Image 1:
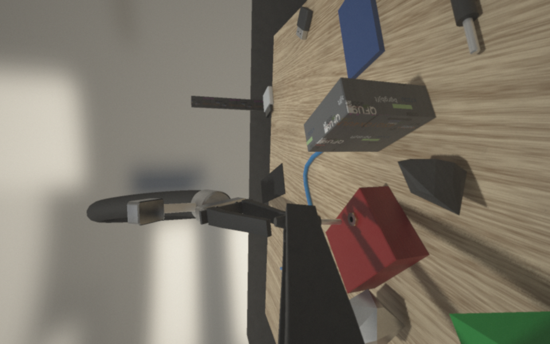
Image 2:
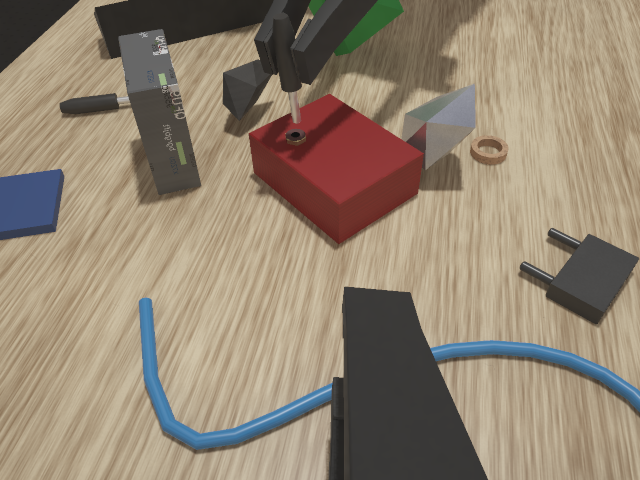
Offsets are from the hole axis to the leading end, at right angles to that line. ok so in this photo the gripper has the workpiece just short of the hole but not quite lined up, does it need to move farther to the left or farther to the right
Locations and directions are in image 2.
farther to the left
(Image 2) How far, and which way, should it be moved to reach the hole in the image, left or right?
1.1 mm left
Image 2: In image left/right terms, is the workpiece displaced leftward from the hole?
No
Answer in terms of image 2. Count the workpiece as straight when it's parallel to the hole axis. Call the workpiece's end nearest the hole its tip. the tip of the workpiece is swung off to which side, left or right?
right
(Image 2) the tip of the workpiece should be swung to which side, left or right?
left
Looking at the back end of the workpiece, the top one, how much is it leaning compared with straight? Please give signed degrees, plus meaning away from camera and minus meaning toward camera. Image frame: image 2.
+2.3°
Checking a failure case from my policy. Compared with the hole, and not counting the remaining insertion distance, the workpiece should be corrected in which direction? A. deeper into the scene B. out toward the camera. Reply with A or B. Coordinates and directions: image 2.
A
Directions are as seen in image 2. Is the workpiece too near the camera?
Yes
